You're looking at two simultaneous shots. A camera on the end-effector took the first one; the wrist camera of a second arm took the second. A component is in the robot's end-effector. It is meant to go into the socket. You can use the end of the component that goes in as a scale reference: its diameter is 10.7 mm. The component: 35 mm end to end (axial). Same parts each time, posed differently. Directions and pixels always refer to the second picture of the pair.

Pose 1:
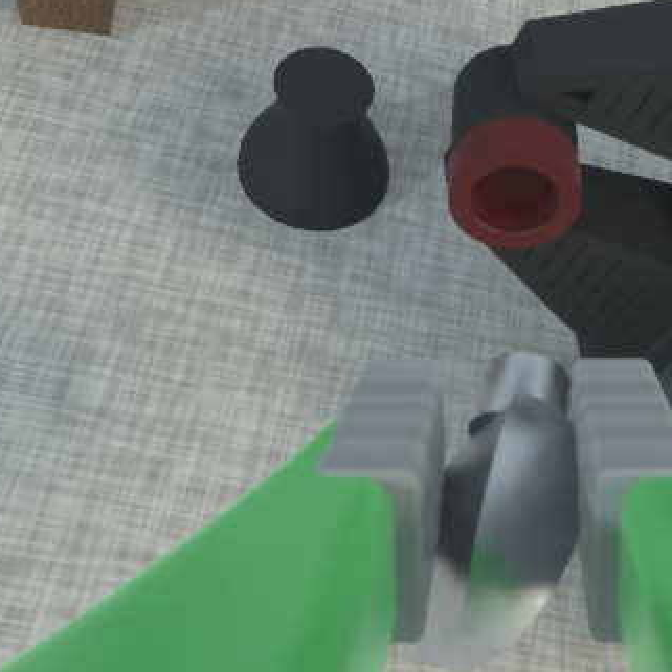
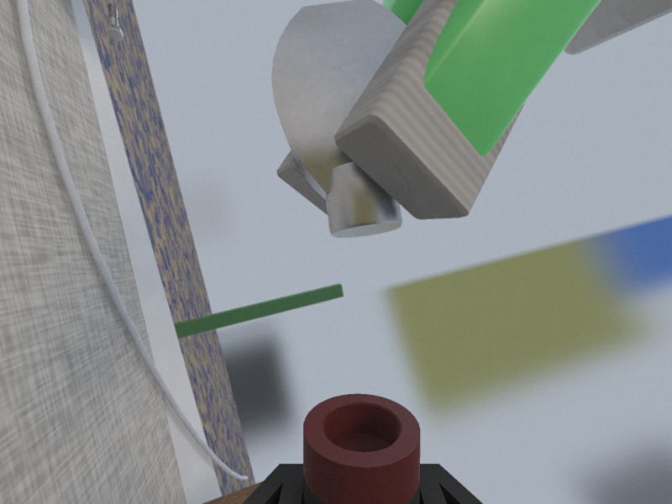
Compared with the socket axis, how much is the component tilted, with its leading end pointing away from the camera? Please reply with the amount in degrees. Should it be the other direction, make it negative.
-9
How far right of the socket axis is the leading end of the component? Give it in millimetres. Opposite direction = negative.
0.6
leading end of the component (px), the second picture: (366, 231)
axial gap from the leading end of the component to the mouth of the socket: 30.5 mm

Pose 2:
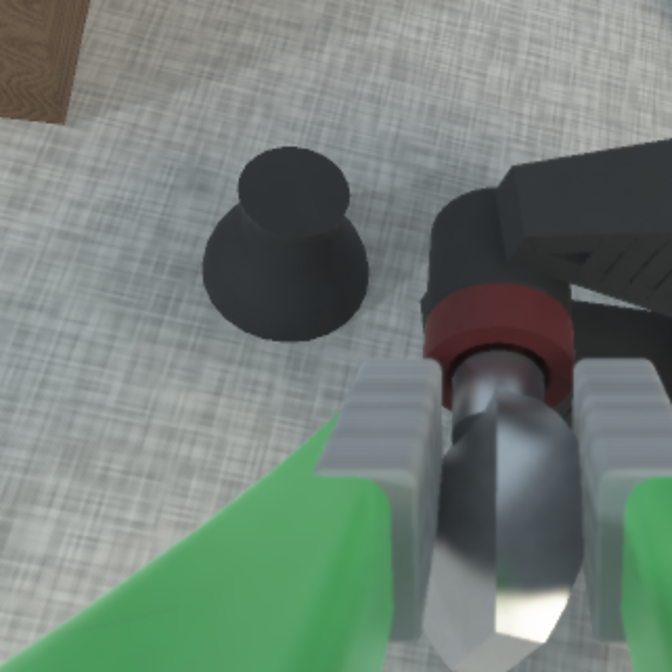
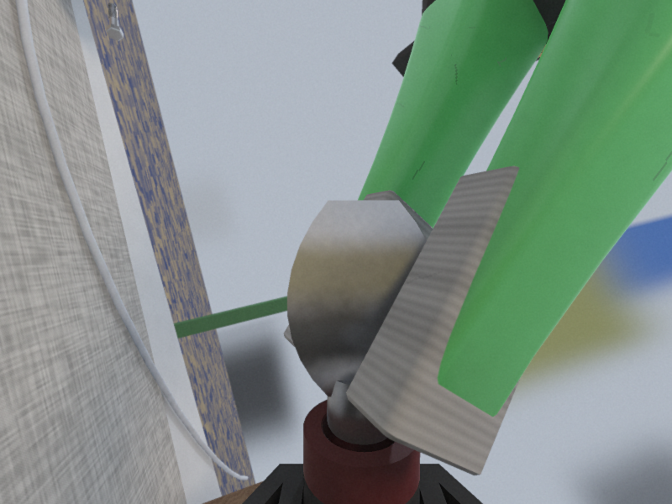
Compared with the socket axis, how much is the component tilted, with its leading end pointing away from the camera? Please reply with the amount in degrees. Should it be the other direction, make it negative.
0
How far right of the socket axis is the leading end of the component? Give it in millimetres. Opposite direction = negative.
0.0
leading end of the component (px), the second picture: (361, 422)
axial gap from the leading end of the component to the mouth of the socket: 0.1 mm

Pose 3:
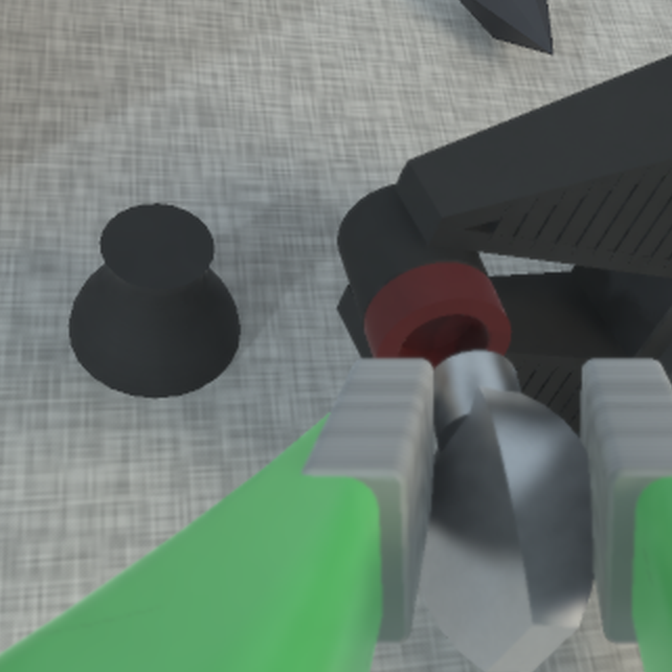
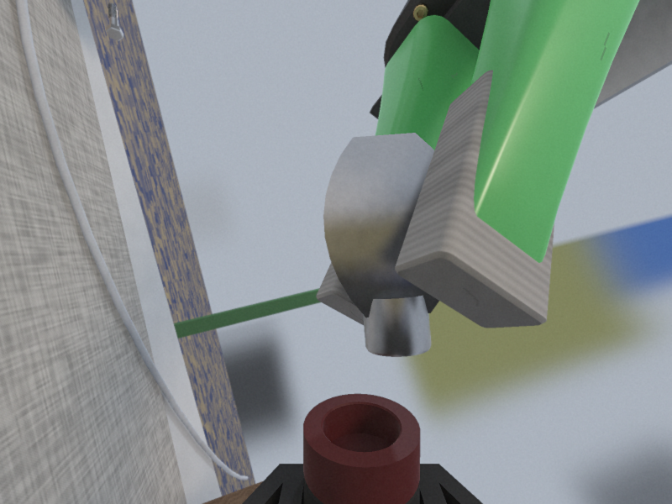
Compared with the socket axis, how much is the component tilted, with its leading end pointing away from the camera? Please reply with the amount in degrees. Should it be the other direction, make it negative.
-5
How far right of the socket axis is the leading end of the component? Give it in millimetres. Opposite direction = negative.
5.8
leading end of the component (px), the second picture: (398, 347)
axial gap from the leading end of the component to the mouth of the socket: 11.3 mm

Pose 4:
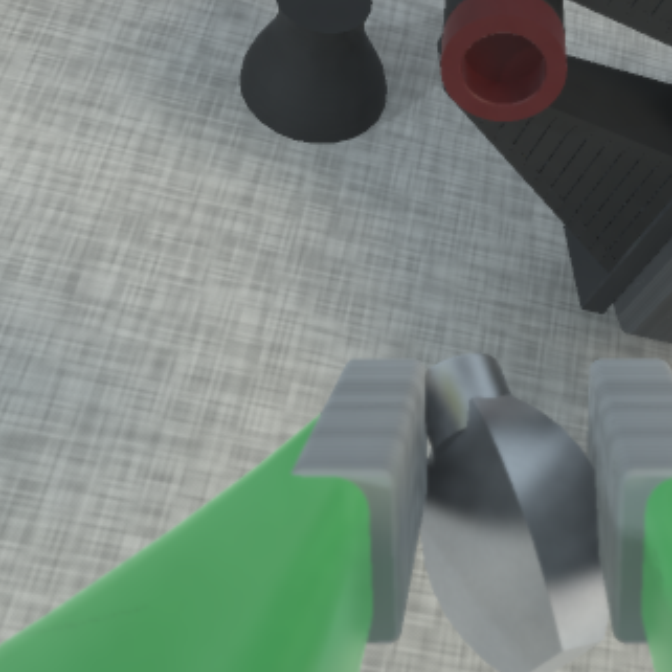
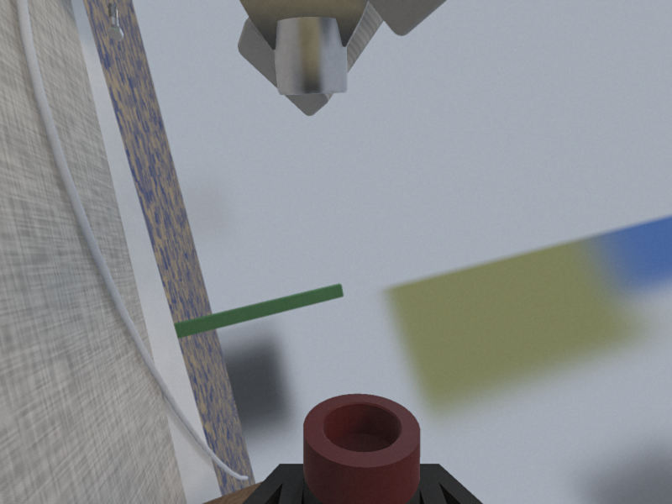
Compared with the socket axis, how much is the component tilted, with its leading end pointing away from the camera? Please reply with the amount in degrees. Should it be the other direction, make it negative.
23
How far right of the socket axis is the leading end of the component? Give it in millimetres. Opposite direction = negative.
-7.5
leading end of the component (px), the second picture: (313, 93)
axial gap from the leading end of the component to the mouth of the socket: 51.8 mm

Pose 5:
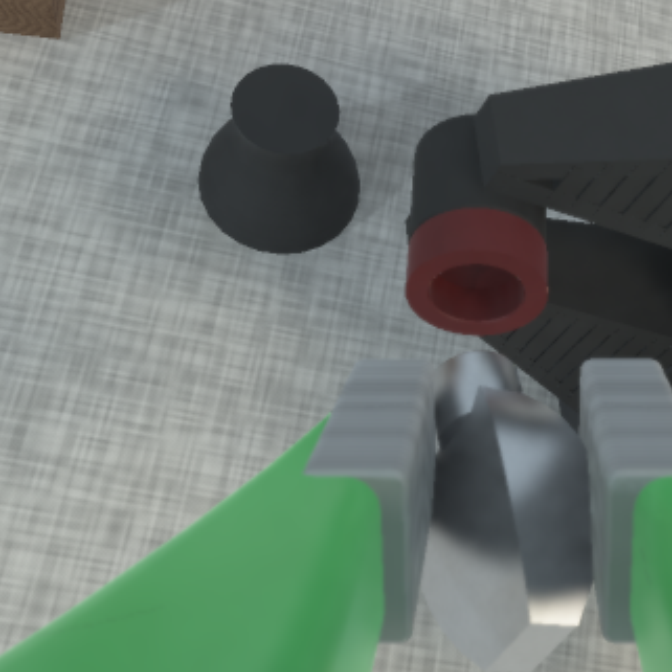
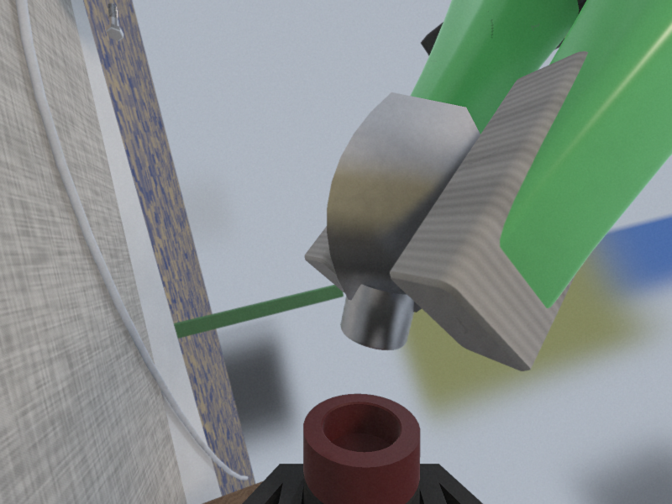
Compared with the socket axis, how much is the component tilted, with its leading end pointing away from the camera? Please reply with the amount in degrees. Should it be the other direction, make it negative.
5
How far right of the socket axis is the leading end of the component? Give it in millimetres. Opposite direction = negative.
1.8
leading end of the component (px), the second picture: (372, 333)
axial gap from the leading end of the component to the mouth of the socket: 14.1 mm
